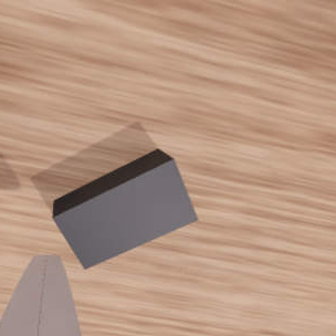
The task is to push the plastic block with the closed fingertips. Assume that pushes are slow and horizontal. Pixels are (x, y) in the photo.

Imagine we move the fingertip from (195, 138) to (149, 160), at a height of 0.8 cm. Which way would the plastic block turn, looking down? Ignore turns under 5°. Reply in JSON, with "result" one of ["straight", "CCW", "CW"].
{"result": "CCW"}
